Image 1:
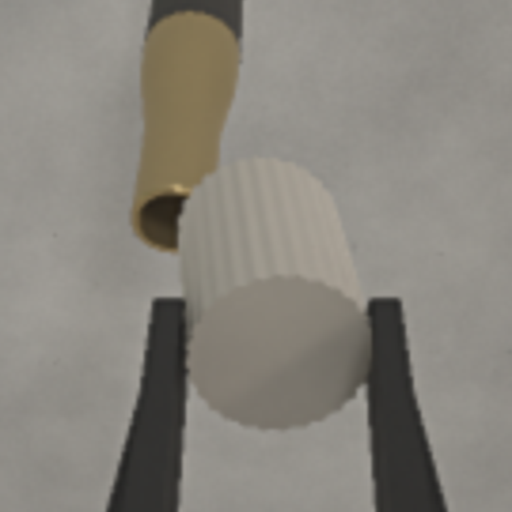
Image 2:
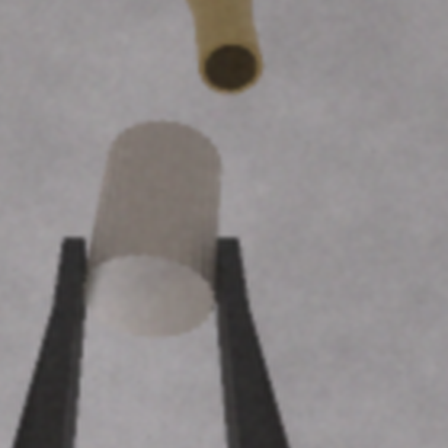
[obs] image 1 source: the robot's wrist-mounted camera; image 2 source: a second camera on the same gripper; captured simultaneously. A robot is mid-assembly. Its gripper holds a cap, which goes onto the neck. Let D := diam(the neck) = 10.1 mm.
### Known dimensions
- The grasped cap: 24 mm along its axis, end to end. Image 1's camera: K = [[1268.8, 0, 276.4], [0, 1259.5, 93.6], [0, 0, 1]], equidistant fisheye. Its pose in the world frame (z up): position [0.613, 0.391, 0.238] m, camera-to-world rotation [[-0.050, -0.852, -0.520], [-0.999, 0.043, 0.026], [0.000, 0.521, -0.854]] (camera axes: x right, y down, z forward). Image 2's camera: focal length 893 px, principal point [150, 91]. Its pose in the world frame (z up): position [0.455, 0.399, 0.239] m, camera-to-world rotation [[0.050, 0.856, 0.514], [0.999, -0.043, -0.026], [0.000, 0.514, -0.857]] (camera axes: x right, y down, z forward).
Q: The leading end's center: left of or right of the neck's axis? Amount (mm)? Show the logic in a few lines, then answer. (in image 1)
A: Leading end at [258, 228], neck at [172, 221]
Gap along the axis ≈ 12.9 mm
Pushed straight on, it lands at [259, 160]
Its miss has a component of 82.9 px right
Scale that way ≈ 8.6 px/mm
Offset = 82.9 / 8.6 = 9.6 mm
=> 9.6 mm right
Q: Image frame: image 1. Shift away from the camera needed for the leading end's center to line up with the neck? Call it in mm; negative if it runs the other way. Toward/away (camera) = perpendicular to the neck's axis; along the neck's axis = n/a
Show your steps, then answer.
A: Image 1: leading end at [258, 228], neck at [172, 221]
Image 2: leading end at [164, 162], neck at [230, 67]
Let g be the gap along the axis, d the offset away from image 1's camera, and s the offset to the right in image 1
s ≈ 9.6 mm
In image 1 it looks -0.2 mm out along the axis: 0.61 g + 0.79 d - 0.04 s = -0.2
In image 2 it looks 12.3 mm out along the axis: 0.5 g - 0.84 d - 0.23 s = 12.3
Solving: g = 12.8 mm, d = -9.7 mm
=> 9.7
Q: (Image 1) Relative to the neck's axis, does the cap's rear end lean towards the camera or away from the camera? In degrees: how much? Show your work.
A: If it were straight, the cap would be seen about 38° from end-on
It's seen about 29° from end-on
Its rear end leans 38 - 29 = 9° towards the camera, so its leading end points away from the camera
=> 9° towards
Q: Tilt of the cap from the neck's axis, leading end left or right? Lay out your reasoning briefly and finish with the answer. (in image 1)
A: Leading end at [258, 228]
20 mm back along its center line: [276, 330]
If it were straight, that would be at [255, 357]
The difference has a component of 17.7 px right
At about 10.78 px/mm, that's 17.7 / 10.78 = 1.6 mm
Its rear end leans asin(1.6 / 20) = 5° that way, so its leading end points left
=> Left
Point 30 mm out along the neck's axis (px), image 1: [153, 400]
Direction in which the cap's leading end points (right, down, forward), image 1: [-0.10, -0.38, 0.92]
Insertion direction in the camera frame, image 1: [0.00, -0.52, 0.85]
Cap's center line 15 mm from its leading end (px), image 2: [154, 241]
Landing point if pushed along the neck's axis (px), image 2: [163, 115]
